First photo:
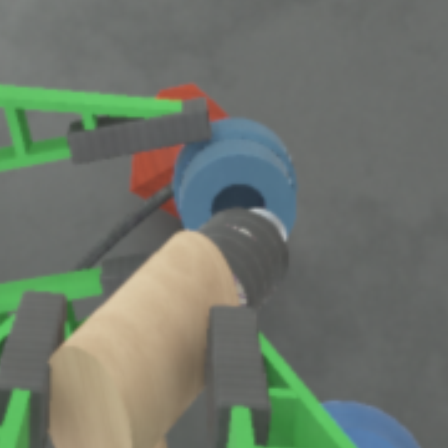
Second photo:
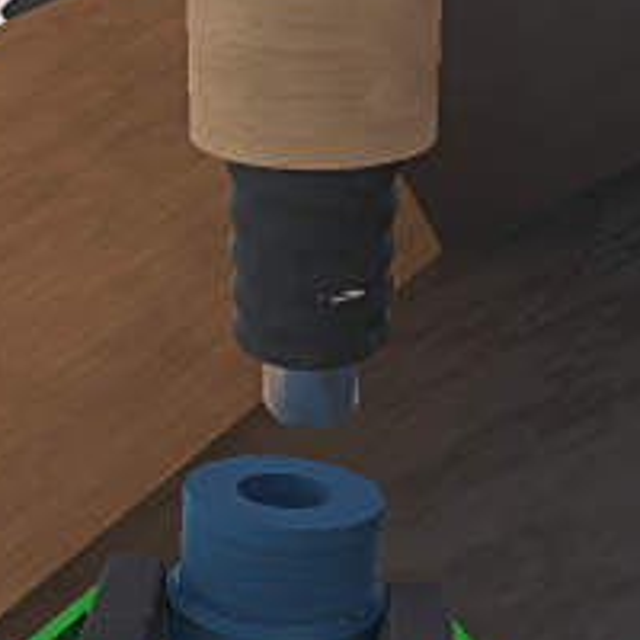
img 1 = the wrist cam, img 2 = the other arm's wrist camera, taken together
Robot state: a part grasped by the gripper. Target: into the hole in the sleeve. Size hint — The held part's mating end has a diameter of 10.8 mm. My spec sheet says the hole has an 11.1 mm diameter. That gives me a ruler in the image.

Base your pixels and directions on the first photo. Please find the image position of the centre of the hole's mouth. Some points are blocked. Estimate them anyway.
(238, 209)
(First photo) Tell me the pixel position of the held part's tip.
(259, 235)
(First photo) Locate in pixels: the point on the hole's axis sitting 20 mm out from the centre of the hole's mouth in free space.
(245, 246)
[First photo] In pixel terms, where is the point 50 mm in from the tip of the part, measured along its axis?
(160, 341)
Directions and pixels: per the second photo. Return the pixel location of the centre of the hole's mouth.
(284, 490)
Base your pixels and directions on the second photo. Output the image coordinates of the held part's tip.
(311, 400)
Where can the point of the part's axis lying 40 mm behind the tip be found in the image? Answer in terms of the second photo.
(313, 70)
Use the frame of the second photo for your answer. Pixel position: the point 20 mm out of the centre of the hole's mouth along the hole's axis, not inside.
(299, 322)
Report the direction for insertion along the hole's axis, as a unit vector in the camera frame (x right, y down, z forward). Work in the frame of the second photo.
[-0.08, 0.93, 0.35]
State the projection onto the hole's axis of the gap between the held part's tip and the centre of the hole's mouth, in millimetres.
10.2 mm
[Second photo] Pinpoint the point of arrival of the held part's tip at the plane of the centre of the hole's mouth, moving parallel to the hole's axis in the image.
(303, 482)
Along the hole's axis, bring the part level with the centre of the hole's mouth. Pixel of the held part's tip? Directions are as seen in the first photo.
(255, 217)
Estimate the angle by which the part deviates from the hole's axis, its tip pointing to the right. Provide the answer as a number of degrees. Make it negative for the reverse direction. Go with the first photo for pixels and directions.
21
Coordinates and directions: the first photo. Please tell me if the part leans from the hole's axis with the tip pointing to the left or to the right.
Right
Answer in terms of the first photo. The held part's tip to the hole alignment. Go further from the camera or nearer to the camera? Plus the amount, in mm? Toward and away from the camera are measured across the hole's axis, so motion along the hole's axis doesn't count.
Nearer, 2.2 mm
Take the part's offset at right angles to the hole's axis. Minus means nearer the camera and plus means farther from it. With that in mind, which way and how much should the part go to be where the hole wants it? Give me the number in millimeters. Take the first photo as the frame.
-2.2 mm
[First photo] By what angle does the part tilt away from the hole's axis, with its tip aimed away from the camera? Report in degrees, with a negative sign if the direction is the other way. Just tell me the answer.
5
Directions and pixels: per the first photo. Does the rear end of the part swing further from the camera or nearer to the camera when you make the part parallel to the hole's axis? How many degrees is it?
Further, 5 degrees
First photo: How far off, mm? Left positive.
-3.1 mm
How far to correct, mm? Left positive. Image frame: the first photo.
3.1 mm
